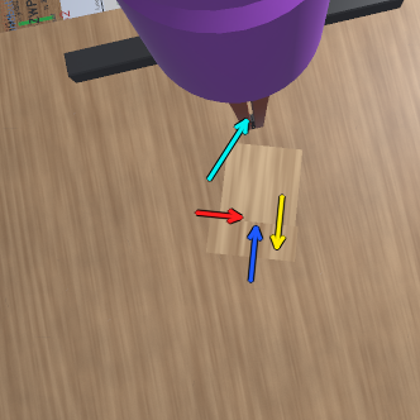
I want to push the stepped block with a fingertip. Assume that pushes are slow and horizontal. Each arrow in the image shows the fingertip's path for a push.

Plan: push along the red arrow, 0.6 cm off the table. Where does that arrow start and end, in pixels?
From (197, 212) to (240, 217)

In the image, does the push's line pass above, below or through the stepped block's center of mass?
Through it

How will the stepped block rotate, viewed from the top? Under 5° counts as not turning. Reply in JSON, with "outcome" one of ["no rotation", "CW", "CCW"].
{"outcome": "no rotation"}
